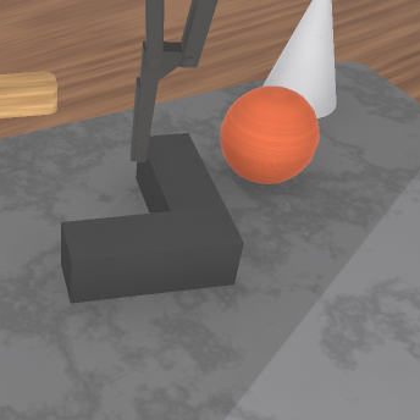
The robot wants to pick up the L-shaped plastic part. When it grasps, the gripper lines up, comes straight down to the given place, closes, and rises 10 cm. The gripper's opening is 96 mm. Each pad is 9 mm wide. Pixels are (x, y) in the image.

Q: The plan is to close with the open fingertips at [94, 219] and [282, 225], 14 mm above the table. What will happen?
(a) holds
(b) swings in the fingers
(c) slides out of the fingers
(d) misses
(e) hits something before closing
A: a
